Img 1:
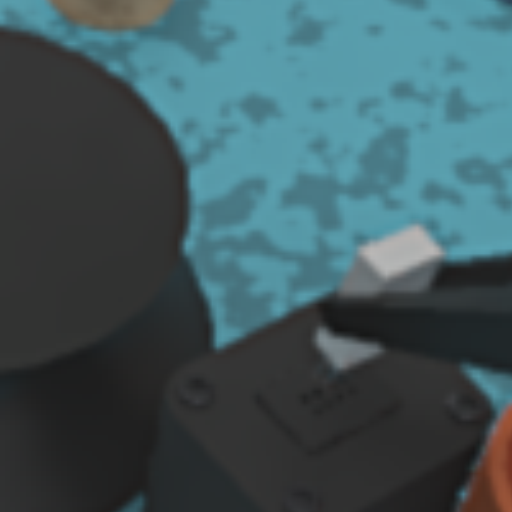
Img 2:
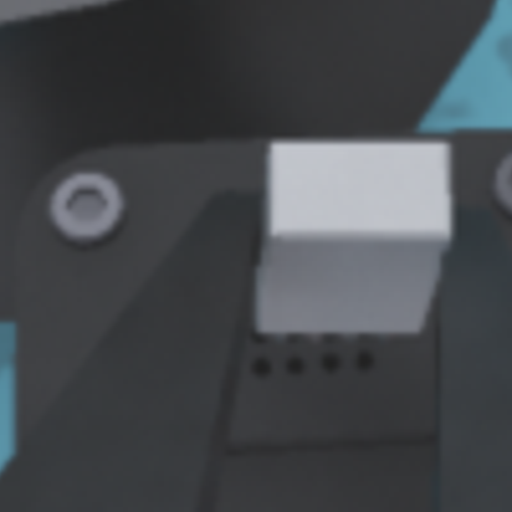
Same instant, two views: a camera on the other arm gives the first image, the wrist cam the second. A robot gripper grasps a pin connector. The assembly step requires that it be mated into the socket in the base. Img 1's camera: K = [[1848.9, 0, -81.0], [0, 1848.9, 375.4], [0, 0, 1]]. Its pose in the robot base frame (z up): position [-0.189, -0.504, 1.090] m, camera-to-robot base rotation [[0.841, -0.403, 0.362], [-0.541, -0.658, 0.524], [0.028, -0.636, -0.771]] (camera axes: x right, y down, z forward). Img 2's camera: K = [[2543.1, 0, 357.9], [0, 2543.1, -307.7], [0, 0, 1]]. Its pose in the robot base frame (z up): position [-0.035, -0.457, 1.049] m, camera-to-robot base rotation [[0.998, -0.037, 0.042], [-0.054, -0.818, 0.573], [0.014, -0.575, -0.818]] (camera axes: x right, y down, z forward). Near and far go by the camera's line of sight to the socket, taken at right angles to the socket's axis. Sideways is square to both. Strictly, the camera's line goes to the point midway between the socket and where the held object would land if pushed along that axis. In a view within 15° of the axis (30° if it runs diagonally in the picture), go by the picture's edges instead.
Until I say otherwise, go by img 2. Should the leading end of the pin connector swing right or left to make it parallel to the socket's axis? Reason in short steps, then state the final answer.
Leading end at (332, 318)
20 mm back along its center line: (351, 231)
If it were straight, that would be at (334, 204)
The difference has a component of 17.4 px right
At about 15.22 px/mm, that's 17.4 / 15.22 = 1.1 mm
Its upper end leans asin(1.1 / 20) = 3° that way, so its leading end points left
So: right

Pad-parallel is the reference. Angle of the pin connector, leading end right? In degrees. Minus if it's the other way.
-4

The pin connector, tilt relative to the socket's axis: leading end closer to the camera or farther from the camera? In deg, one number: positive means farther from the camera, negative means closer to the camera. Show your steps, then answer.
If it were straight, the pin connector would be seen about 21° from end-on
It's seen about 16° from end-on
Its upper end leans 21 - 16 = 5° closer to the camera, so its leading end points farther from the camera
So: 5

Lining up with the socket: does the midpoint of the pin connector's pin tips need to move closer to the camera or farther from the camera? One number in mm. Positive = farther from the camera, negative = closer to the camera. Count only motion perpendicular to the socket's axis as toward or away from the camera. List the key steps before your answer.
Img 2: leading end at (332, 318), socket at (312, 347)
Img 1: leading end at (341, 370), socket at (329, 394)
Let g be the gap along the axis, d the offset away from img 2's camera, and s the offset to the right in img 2
s ≈ 1.4 mm
In img 2 it looks 2.0 mm out along the axis: 0.35 g + 0.94 d - 0.01 s = 2.0
In img 1 it looks 4.0 mm out along the axis: 0.66 g + 0.47 d + 0.59 s = 4.0
Solving: g = 4.5 mm, d = 0.5 mm
So: -0.5
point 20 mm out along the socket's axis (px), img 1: (356, 309)
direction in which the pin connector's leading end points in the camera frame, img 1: [-0.12, 0.59, 0.80]
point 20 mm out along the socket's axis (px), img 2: (312, 238)
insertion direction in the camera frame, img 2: [-0.01, 0.57, 0.82]
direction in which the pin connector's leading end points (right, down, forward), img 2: [-0.07, 0.50, 0.87]
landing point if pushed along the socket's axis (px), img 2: (332, 340)
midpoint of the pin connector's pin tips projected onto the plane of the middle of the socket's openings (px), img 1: (335, 388)
